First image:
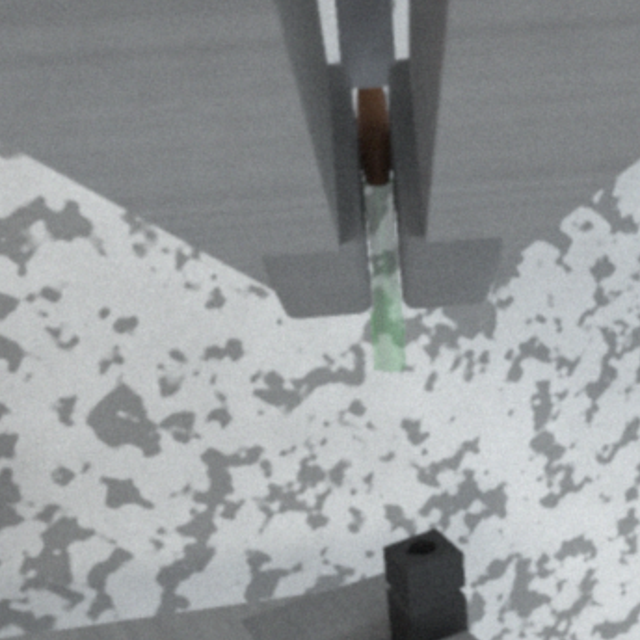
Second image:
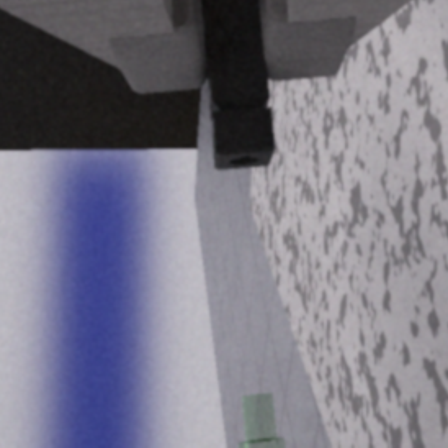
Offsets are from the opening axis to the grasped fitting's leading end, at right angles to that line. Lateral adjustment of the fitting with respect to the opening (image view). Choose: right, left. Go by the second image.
Right
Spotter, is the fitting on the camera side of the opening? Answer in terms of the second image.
Yes
